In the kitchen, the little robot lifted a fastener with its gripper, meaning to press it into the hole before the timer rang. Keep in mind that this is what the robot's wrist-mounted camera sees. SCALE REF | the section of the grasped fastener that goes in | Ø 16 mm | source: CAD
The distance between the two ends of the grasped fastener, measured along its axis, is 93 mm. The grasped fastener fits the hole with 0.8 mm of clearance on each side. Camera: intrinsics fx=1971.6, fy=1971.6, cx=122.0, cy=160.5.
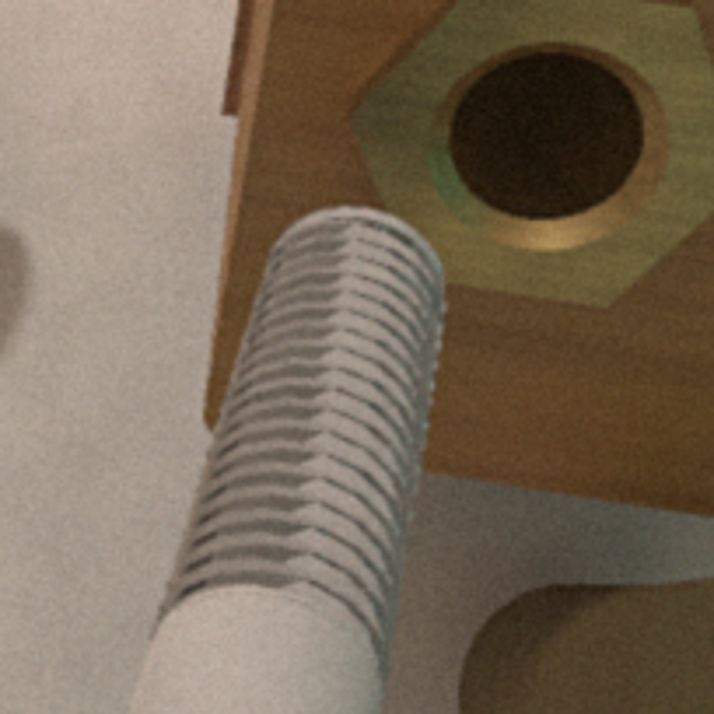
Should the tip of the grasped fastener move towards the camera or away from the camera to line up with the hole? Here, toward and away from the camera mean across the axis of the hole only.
Towards

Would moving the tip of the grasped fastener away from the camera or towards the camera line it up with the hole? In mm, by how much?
Towards, 3.4 mm

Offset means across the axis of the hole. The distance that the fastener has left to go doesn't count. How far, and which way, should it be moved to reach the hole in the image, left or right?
17.5 mm right

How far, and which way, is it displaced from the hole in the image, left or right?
17.5 mm left

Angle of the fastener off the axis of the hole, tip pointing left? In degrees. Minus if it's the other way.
-7
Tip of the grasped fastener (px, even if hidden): [355, 281]
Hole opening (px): [547, 149]
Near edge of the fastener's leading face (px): [348, 208]
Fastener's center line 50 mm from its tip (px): [259, 697]
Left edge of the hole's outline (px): [449, 156]
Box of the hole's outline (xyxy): [449, 62, 646, 231]
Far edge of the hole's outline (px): [551, 231]
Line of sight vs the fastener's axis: 34°
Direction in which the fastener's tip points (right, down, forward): [0.22, -0.49, 0.84]
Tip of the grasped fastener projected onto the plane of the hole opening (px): [356, 194]
